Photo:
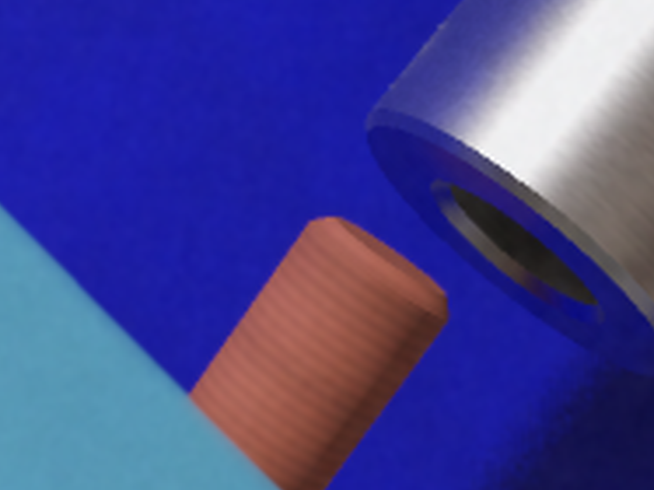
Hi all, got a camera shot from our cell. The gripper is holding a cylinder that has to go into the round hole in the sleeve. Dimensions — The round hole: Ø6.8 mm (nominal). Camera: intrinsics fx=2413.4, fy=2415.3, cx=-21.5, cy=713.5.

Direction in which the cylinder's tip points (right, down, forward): [0.54, -0.77, -0.34]
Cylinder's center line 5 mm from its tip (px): [306, 372]
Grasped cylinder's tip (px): [390, 255]
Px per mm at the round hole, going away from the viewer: 6.2

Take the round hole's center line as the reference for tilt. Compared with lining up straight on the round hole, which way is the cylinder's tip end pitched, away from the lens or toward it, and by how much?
Toward the lens, 15.7°

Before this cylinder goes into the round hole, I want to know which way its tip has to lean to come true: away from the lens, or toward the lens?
Away from the lens

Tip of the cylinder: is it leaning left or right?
Left.

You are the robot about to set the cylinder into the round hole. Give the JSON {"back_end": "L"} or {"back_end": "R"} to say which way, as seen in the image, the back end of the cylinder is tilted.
{"back_end": "R"}
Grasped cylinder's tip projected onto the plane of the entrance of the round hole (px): [445, 188]
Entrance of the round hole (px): [516, 253]
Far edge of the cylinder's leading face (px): [394, 250]

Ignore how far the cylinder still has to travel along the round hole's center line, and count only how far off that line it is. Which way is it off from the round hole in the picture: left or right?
Left
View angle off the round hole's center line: 78.0 degrees
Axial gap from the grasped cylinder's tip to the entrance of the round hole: 3.0 mm
